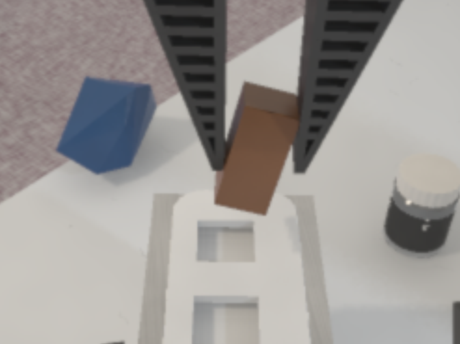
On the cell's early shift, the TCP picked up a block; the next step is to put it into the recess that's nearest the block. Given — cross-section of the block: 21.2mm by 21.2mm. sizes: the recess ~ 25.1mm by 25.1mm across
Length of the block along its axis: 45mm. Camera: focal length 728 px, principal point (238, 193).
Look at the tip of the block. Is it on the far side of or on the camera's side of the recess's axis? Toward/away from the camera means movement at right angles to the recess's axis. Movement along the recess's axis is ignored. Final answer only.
camera's side
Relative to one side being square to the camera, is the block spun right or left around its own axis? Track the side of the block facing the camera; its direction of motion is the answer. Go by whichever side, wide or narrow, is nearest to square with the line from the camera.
right
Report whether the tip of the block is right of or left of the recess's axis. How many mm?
right, 5.0 mm
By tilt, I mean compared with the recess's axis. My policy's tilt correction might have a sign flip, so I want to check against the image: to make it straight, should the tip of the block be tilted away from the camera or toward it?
The tip should be tilted away from the camera.
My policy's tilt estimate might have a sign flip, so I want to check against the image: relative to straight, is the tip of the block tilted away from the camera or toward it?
The tip is tilted toward the camera.
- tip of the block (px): (239, 195)
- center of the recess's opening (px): (226, 240)
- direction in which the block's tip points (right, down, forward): [-0.27, 0.80, 0.54]
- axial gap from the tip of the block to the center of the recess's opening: 28.9 mm
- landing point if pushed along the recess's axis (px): (237, 245)
